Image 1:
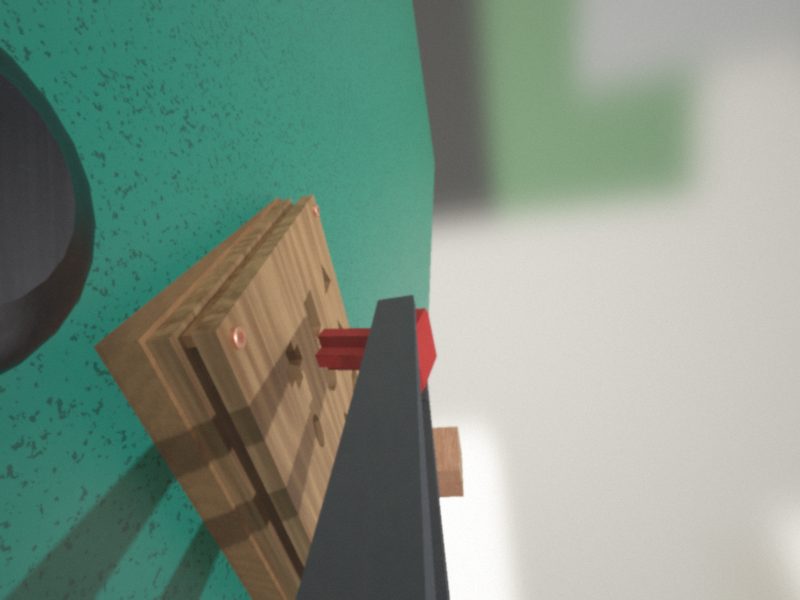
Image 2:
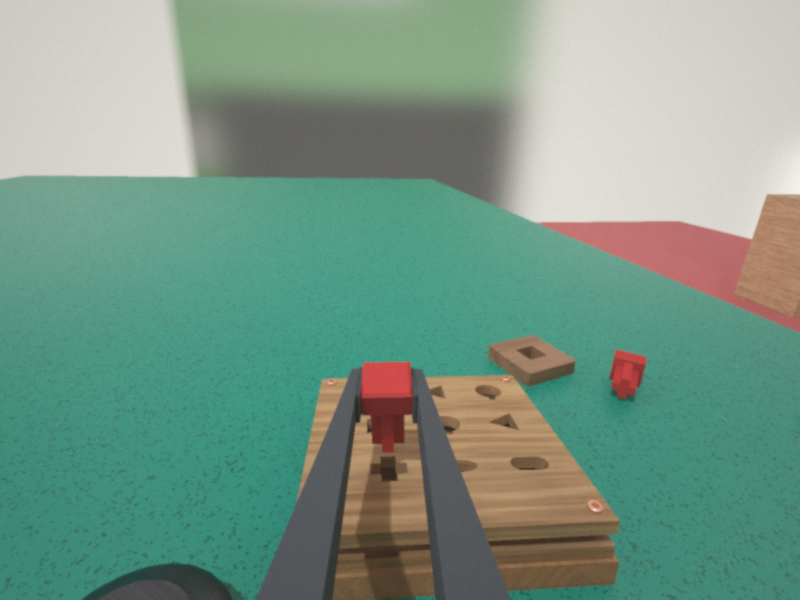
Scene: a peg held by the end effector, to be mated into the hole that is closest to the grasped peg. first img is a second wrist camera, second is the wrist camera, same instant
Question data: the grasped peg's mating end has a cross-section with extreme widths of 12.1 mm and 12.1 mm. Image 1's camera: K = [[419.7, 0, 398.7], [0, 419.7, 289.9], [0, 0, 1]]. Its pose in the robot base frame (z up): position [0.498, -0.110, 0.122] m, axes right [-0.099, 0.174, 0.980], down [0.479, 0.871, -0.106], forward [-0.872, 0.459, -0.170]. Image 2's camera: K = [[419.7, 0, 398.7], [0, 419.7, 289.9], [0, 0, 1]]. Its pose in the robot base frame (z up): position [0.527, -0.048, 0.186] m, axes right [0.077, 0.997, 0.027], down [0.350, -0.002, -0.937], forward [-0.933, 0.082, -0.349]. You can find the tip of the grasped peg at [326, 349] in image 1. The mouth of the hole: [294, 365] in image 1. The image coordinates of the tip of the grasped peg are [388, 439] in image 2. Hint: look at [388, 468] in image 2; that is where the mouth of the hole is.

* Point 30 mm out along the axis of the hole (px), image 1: [395, 351]
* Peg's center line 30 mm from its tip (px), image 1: [419, 349]
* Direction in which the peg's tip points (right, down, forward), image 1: [-0.93, 0.05, 0.36]
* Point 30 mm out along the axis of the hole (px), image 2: [390, 396]
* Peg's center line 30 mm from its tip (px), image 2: [386, 381]
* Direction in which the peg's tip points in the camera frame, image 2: [0.00, 0.85, 0.53]
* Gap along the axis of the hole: 8.6 mm
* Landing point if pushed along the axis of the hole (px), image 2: [388, 458]
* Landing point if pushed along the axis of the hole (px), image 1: [299, 353]
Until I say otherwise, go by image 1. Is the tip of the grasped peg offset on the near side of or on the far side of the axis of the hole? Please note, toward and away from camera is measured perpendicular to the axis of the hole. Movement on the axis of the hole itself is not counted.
Far side
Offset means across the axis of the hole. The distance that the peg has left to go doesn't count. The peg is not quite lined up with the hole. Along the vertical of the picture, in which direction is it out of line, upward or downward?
Upward
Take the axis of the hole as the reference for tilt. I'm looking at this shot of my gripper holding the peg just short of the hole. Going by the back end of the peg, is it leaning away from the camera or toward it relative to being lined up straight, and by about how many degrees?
Toward the camera, 15°
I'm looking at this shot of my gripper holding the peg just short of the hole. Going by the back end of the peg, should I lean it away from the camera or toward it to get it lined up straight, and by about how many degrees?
Away from the camera, 15°
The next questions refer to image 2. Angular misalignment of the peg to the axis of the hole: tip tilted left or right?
Right
